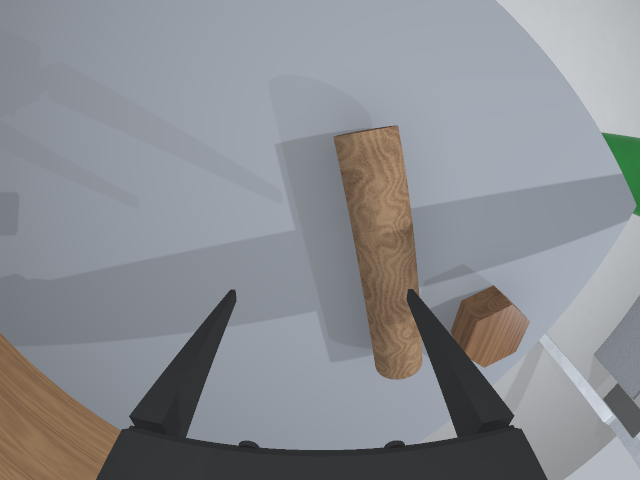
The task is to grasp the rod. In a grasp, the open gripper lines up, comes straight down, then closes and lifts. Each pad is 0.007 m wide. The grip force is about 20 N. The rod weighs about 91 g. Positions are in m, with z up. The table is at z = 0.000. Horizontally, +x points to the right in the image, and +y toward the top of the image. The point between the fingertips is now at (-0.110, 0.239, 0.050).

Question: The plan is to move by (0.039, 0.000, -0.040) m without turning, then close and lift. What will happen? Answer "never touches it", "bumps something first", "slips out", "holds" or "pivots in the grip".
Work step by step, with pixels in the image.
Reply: Open fingertips: (314, 262) and (448, 261)
Their height above the table: 0.010 m
Way in: clear.
The fingers overlap it by 0.025 m from their tips.
Width at the pads: 0.036 m
Once gripped, the pads press on it about 10° from head-on.
Weight: about 91 g
Center of mass: (388, 266), 0.001 m horizontally from the middle of where it's gripped
The pads can hold that.
Answer: holds

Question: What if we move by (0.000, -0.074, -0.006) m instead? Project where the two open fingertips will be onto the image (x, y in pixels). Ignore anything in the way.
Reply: (254, 386) and (388, 386)

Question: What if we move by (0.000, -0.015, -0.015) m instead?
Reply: (245, 304) and (397, 303)

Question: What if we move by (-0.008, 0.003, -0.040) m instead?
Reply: (239, 258) and (379, 257)

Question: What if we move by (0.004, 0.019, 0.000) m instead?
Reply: (238, 260) and (418, 260)
